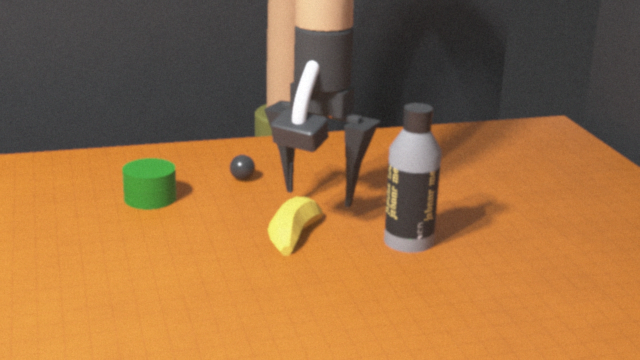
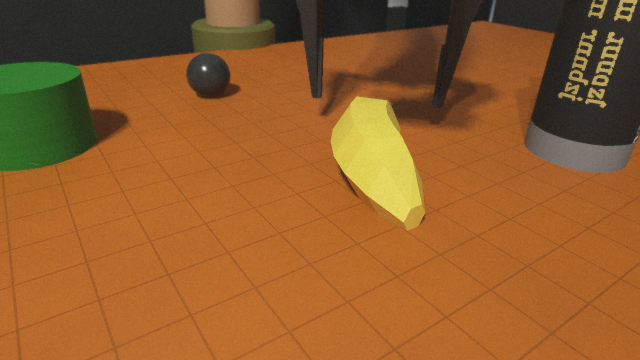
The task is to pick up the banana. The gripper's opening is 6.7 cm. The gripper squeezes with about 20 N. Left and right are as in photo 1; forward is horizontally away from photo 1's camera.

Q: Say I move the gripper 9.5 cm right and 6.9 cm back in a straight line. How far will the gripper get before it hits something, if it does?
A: About 3.1 cm
